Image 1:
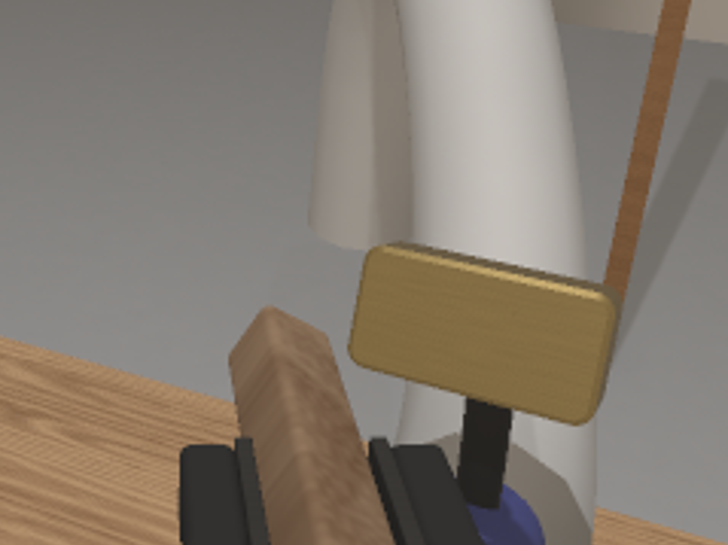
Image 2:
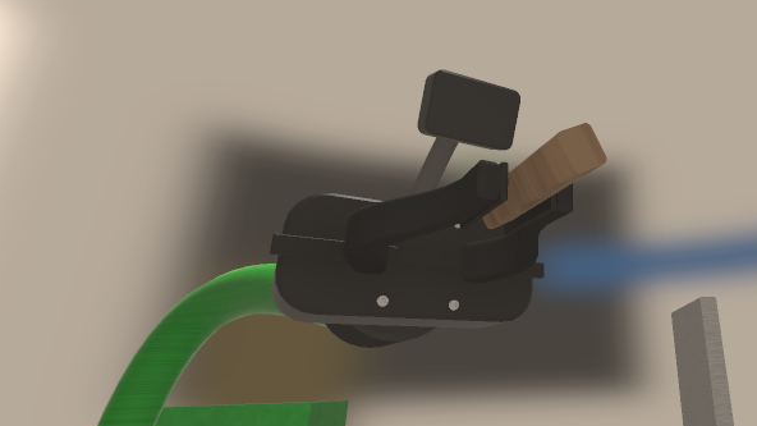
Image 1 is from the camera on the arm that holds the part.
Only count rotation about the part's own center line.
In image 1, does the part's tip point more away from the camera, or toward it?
away
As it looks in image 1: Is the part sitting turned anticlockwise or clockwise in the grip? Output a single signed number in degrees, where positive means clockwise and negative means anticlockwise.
30
